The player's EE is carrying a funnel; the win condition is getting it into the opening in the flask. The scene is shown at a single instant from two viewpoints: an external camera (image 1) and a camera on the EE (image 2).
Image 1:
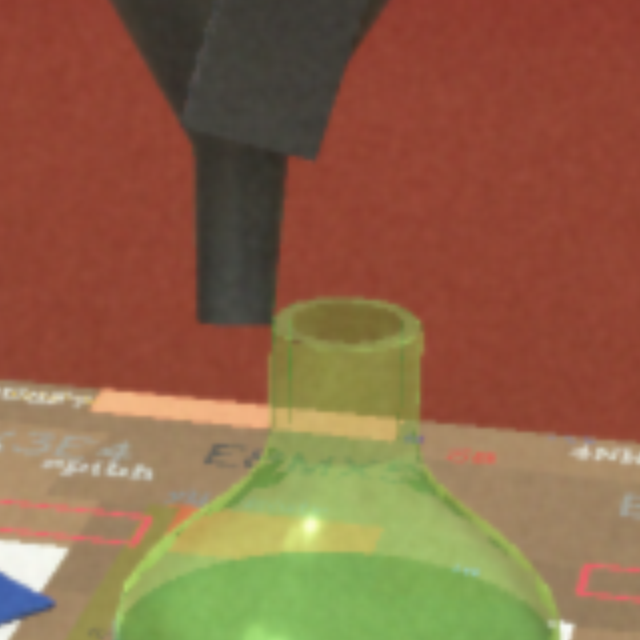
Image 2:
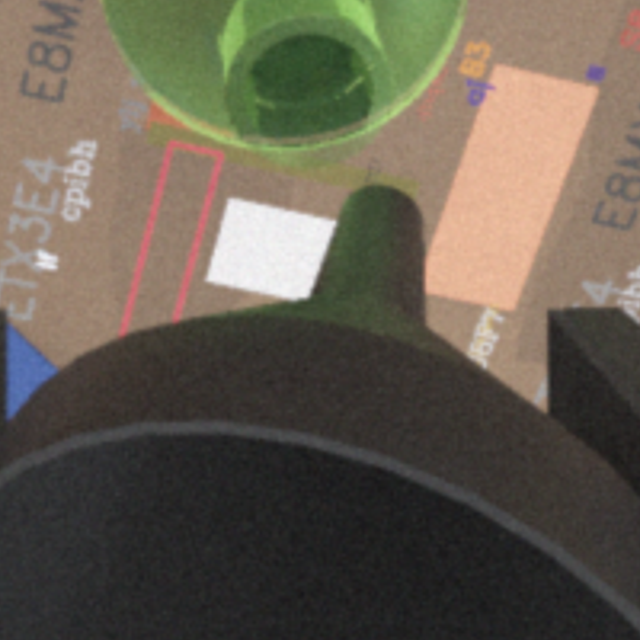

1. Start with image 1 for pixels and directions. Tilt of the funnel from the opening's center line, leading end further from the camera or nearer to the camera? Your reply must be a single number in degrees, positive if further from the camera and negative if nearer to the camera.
-15
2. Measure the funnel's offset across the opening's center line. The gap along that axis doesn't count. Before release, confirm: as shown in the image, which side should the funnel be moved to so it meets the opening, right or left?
Right
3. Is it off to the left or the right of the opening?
left
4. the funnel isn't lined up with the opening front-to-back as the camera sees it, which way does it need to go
back, away from the camera
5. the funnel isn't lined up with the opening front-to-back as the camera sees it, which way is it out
forward, toward the camera
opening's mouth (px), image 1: (346, 322)
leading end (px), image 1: (235, 322)
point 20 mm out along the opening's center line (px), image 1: (350, 201)
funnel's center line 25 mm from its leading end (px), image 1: (240, 159)
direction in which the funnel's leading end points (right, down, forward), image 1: [-0.03, 0.99, 0.12]
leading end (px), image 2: (381, 222)
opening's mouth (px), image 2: (309, 94)
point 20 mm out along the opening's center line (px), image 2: (325, 167)
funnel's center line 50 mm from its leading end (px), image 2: (332, 527)
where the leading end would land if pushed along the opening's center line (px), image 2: (376, 208)
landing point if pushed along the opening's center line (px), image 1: (234, 345)
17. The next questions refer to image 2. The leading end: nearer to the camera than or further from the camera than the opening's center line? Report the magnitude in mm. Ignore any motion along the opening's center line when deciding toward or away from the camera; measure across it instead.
further, 20 mm
